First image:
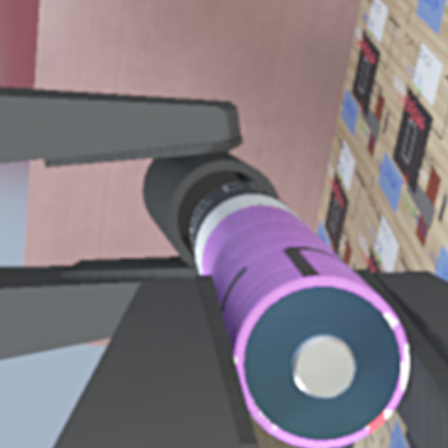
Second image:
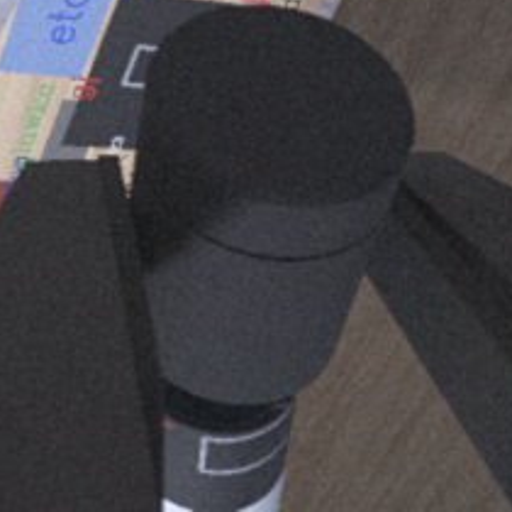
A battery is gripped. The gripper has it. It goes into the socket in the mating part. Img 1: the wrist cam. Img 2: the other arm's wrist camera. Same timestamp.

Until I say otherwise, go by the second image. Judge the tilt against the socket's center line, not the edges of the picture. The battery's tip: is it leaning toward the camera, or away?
away

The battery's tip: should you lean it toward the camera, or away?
toward

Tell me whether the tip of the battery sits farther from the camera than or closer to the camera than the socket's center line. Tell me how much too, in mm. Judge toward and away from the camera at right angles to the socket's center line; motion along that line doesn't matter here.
0 mm

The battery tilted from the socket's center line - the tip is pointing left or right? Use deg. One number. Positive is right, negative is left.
-5
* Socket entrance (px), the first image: (225, 218)
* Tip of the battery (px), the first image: (241, 232)
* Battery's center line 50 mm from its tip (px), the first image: (294, 319)
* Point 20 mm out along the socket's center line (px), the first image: (255, 245)
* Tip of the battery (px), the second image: (213, 354)
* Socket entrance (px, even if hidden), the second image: (228, 296)
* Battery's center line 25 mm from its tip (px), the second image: (199, 492)
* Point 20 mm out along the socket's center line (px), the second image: (202, 397)
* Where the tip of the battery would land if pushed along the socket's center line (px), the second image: (228, 296)
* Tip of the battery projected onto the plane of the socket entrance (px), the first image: (225, 218)
